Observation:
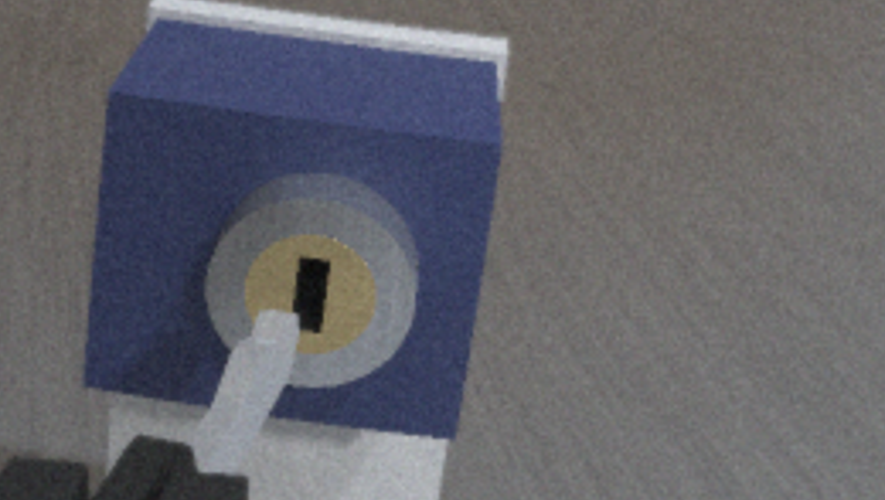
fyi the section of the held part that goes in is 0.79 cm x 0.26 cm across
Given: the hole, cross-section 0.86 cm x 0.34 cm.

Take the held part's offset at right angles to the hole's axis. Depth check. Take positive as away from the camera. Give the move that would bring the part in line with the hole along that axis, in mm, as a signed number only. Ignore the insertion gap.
+5
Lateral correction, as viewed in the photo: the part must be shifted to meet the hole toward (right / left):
Right
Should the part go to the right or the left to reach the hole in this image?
The right
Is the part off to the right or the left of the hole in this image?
The left
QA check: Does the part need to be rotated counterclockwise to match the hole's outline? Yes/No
No
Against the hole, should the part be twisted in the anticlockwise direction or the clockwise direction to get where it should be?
clockwise
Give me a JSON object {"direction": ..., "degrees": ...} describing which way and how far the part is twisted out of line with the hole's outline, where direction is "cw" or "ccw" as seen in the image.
{"direction": "ccw", "degrees": 6}
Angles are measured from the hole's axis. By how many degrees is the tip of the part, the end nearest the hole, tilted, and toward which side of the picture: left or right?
11° to the right
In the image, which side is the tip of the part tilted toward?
Right
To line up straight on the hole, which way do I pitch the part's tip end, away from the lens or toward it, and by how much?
Away from the lens, 14°
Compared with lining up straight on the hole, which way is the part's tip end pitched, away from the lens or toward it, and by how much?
Toward the lens, 14°
